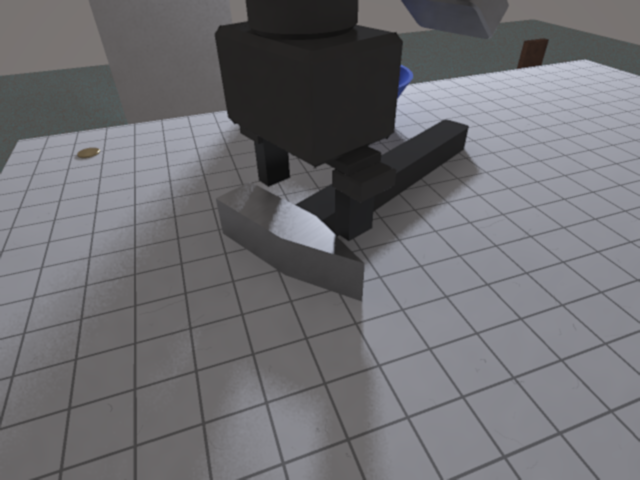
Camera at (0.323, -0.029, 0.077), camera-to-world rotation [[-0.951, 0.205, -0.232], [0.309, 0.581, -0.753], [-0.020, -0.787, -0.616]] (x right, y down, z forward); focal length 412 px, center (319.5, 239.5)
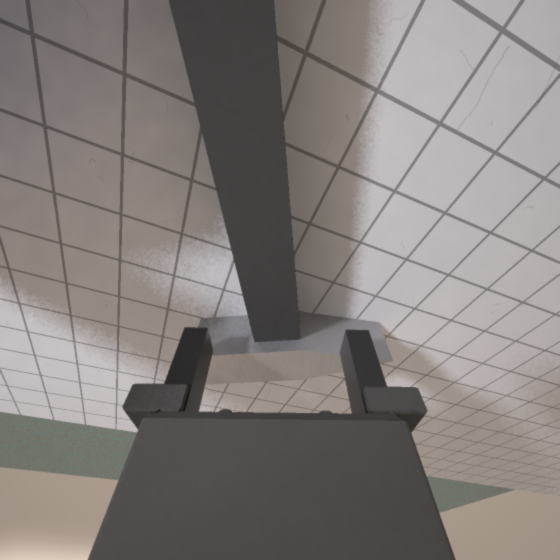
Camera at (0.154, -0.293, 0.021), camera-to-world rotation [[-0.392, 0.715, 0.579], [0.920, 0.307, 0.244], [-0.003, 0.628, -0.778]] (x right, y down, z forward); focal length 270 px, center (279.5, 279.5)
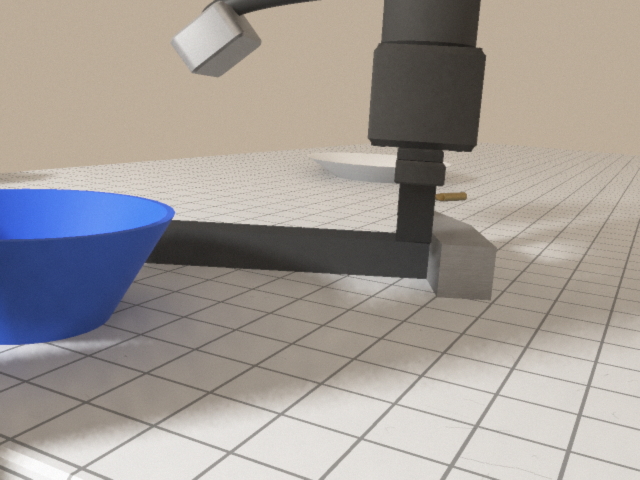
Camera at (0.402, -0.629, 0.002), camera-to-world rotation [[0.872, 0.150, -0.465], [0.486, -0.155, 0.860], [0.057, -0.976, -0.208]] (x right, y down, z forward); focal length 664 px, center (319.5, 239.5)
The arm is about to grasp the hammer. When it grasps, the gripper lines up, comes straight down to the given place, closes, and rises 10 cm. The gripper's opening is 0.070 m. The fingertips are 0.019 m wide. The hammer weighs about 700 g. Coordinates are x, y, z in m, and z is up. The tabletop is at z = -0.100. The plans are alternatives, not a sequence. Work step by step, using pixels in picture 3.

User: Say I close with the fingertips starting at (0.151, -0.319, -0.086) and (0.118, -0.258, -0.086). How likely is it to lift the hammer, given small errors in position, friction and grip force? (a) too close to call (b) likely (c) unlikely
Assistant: Open fingertips: (196, 241) and (216, 221)
Their height above the table: 0.014 m
Way in: a finger hits the hammer at (211, 229).
Answer: c

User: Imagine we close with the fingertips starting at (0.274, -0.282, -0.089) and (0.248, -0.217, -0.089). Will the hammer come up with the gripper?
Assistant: Open fingertips: (410, 269) and (409, 244)
Their height above the table: 0.011 m
Way in: clear.
The fingers overlap it by 0.019 m from their tips.
Width at the pads: 0.032 m
Once gripped, the pads press on it head-on.
Weight: about 700 g
Center of mass: (429, 252), 0.011 m horizontally from the middle of where it's gripped
The pads can hold that.
Answer: Yes.

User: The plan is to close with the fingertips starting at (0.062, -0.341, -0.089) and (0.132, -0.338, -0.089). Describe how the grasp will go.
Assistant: Open fingertips: (66, 230) and (151, 246)
Their height above the table: 0.011 m
Way in: a finger hits the hammer at (176, 229).
Answer: A finger hits the hammer on the way in.

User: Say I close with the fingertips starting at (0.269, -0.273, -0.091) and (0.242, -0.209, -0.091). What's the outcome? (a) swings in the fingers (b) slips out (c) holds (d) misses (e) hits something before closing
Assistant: Open fingertips: (406, 267) and (406, 242)
Their height above the table: 0.009 m
Way in: clear.
The fingers overlap it by 0.020 m from their tips.
Width at the pads: 0.027 m
Once gripped, the pads press on it head-on.
Weight: about 700 g
Center of mass: (429, 252), 0.013 m horizontally from the middle of where it's gripped
The pads can hold that.
Answer: c
